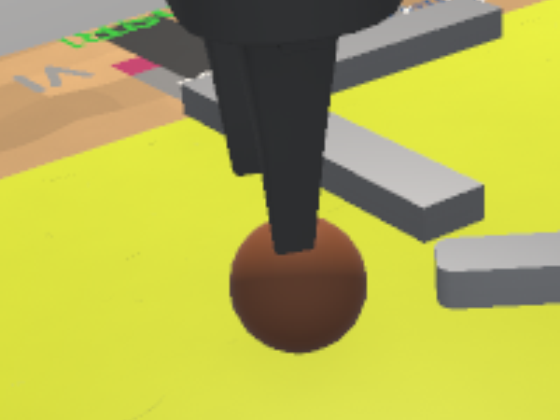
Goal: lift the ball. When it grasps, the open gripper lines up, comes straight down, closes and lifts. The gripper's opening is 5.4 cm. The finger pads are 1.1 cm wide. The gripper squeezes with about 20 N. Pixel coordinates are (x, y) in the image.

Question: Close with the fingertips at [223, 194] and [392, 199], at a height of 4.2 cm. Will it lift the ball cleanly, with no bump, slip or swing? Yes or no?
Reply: No
